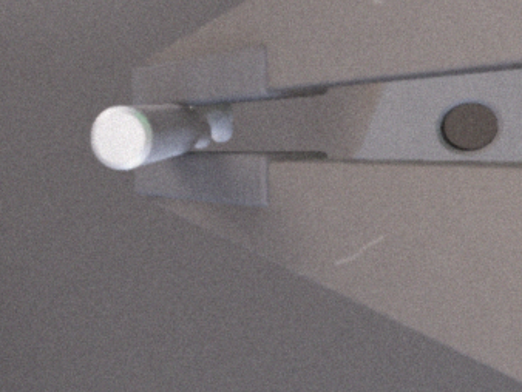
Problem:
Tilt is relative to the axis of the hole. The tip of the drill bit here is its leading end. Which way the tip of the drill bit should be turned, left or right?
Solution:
It should be turned to the right.
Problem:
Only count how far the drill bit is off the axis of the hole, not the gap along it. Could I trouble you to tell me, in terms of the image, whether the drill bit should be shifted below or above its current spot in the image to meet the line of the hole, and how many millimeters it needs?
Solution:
Below, 0.8 mm
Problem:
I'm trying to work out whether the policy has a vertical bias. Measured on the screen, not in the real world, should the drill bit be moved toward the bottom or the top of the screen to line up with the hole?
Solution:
Bottom
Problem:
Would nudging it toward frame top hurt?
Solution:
Yes
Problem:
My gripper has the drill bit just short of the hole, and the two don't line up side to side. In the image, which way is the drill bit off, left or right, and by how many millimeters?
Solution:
Left, 40.1 mm
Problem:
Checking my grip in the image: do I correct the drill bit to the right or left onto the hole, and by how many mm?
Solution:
Right, 40.1 mm
